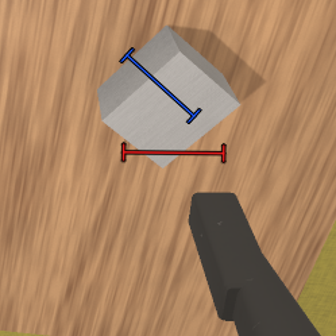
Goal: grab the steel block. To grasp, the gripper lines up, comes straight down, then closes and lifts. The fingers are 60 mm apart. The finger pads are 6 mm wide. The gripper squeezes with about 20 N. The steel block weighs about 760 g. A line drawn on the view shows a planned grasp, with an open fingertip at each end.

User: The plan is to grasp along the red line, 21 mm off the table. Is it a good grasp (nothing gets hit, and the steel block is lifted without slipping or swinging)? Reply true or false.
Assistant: false
